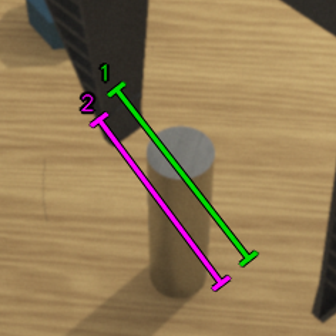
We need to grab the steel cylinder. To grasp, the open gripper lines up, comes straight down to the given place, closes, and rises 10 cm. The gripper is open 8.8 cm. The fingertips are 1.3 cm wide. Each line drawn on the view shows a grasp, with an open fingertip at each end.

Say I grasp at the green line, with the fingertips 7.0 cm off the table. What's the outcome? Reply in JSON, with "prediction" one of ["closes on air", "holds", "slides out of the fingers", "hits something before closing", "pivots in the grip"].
{"prediction": "holds"}
